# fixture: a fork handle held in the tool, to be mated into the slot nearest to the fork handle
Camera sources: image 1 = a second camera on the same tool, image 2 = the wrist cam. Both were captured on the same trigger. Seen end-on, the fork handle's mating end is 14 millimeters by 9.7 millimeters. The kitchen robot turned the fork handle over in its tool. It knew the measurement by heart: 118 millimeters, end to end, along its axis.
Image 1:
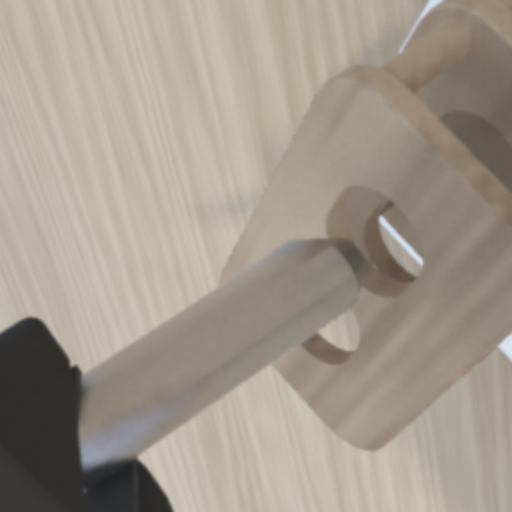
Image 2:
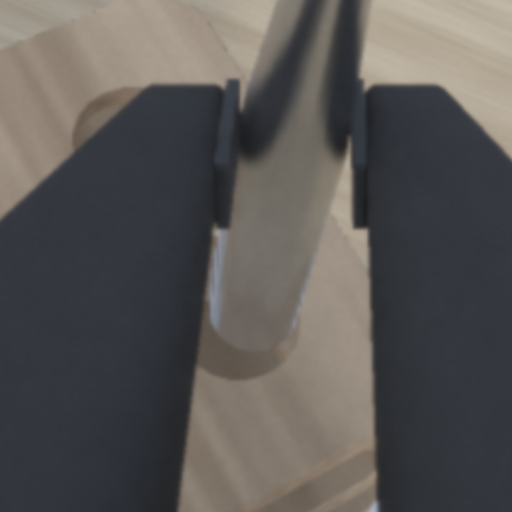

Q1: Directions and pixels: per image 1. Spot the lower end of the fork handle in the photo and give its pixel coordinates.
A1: (342, 258)
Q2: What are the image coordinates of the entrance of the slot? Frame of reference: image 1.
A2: (372, 243)
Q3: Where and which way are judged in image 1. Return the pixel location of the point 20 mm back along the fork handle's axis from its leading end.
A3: (221, 340)
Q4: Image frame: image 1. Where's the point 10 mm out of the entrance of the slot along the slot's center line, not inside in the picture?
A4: (319, 285)
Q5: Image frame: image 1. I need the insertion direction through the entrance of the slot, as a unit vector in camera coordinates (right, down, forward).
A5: [0.73, -0.56, 0.39]
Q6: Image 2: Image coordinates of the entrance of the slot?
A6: (230, 306)
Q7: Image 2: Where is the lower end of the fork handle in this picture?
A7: (250, 307)
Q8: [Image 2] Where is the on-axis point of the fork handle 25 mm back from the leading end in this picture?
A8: (276, 203)
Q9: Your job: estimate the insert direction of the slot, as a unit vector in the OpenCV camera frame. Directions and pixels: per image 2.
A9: [-0.11, 0.55, 0.83]
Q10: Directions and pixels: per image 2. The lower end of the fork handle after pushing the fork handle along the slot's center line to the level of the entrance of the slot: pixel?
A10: (247, 332)
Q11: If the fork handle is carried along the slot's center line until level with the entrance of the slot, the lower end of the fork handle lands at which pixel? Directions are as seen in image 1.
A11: (381, 227)
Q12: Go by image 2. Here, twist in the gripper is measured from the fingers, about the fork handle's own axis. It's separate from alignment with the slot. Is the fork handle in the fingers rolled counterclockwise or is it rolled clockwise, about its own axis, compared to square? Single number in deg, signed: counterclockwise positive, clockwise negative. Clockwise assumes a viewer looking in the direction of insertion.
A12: 0
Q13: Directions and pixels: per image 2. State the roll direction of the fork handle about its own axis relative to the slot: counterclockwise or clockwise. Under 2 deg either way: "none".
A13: Clockwise
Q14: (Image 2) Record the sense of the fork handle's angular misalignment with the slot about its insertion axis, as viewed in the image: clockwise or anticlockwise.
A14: clockwise
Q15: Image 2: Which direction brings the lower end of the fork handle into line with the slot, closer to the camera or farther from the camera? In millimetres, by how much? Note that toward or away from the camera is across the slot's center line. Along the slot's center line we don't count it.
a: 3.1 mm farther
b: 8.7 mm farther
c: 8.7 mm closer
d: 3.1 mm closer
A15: a
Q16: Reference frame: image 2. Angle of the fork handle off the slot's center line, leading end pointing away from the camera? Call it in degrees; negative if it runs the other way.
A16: -1
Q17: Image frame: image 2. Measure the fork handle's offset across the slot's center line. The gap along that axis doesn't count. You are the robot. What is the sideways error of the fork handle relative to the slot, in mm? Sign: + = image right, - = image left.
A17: +2.3 mm
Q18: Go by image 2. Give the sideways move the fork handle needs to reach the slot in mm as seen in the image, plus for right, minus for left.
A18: -2.3 mm
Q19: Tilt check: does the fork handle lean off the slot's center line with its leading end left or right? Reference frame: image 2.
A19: Left
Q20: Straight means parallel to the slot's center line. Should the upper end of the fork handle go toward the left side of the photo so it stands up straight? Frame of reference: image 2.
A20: Yes
